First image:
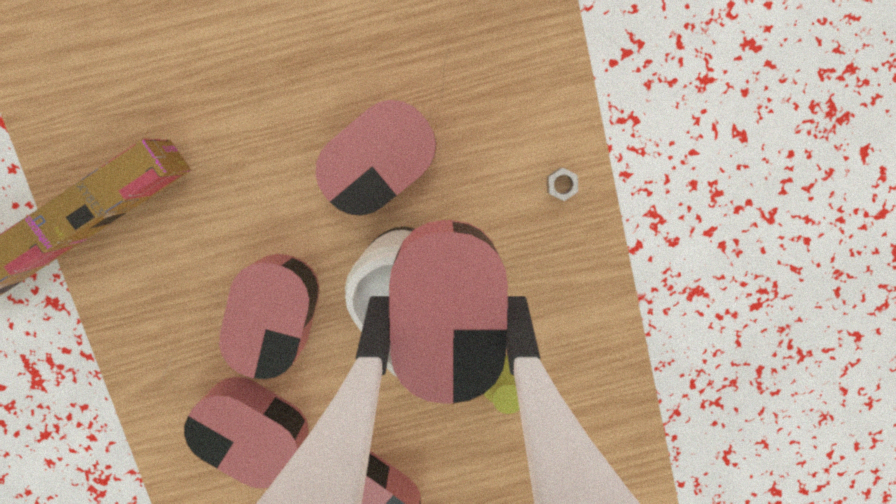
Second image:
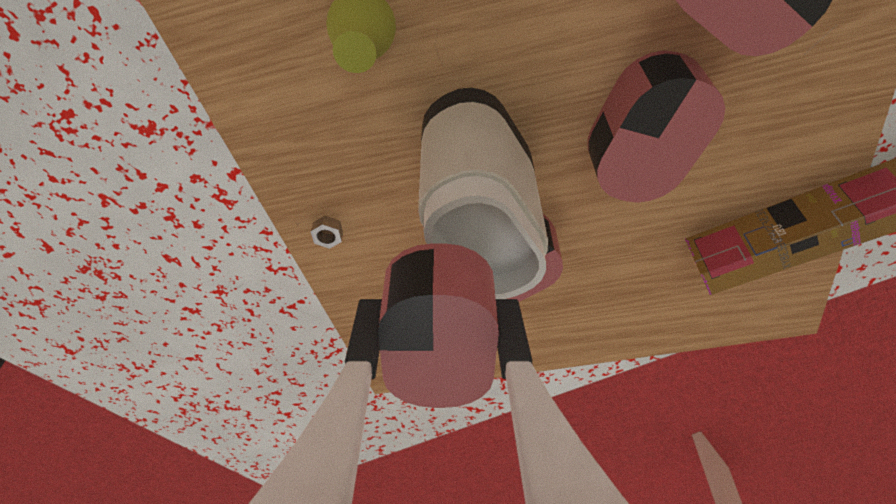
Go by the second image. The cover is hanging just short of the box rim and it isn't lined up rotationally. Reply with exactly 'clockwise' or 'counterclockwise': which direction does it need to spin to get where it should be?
counterclockwise
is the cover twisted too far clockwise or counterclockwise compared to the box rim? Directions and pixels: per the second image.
clockwise
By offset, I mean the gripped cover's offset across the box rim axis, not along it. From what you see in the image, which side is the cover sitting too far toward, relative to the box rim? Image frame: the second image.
The left
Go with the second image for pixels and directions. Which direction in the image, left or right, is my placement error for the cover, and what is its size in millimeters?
Left, 16.3 mm
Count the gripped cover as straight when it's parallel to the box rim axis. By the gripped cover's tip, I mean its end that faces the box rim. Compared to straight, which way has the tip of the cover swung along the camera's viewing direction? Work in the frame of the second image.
Away from the camera
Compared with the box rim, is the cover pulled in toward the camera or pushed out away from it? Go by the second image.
Pushed out
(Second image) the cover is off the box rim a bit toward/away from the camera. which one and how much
away, 10.8 mm
